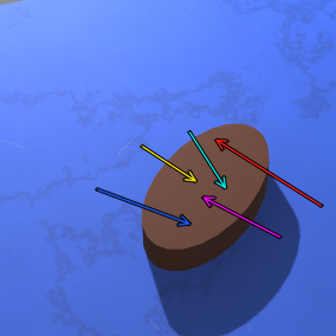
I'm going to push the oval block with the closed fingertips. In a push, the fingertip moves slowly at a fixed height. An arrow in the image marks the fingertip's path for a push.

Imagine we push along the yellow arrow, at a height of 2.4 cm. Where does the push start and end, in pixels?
From [142, 146] to [195, 180]

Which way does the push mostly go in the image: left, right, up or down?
right

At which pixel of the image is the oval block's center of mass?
[206, 195]

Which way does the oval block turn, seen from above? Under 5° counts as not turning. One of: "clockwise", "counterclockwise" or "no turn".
no turn
